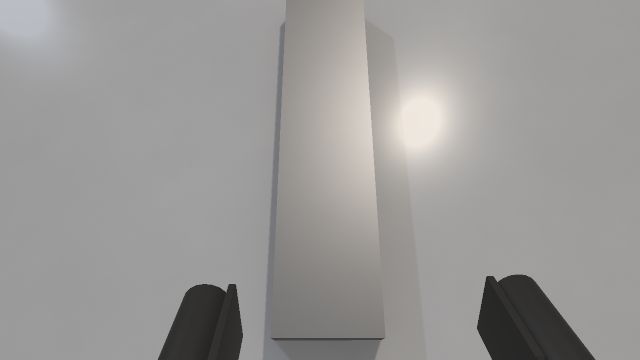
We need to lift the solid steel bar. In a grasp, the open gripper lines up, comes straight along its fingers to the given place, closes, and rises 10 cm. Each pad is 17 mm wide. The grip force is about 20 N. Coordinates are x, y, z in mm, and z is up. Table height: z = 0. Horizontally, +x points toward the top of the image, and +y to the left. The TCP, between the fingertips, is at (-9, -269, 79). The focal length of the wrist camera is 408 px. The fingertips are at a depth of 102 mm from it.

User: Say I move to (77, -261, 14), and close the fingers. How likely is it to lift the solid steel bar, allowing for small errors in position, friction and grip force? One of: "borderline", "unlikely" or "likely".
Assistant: likely

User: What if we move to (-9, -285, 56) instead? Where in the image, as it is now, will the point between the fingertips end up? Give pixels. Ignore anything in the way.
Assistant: (407, 317)

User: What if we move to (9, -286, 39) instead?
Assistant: (396, 269)

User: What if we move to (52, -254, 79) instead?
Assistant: (305, 104)

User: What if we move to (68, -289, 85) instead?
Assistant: (417, 49)

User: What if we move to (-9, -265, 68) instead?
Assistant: (345, 311)
